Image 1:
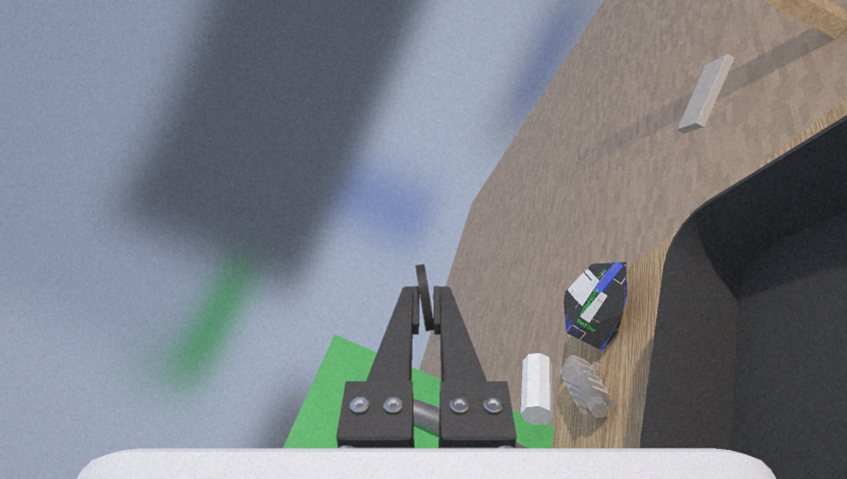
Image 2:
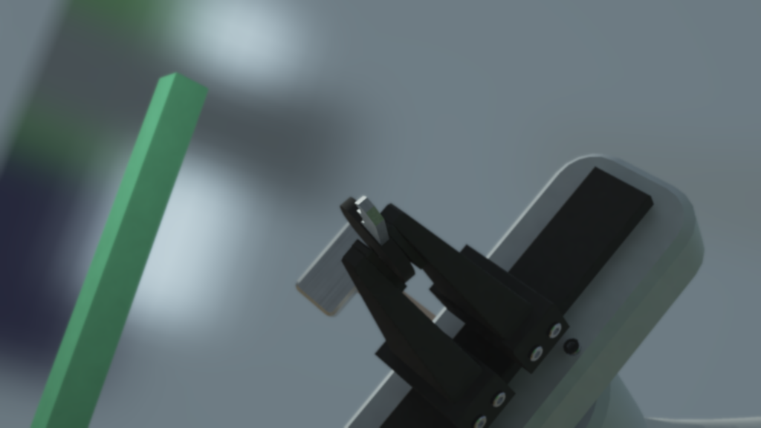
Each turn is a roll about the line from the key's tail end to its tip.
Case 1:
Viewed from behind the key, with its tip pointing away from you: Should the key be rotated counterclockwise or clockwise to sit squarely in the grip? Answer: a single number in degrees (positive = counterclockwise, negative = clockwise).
-9
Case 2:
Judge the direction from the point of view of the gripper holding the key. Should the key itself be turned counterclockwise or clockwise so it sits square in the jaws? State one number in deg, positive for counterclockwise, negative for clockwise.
-9
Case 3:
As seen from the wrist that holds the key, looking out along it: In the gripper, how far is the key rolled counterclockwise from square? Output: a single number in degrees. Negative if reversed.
9
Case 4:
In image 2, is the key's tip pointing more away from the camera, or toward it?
toward
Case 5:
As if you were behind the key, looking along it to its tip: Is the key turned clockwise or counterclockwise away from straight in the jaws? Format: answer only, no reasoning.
counterclockwise
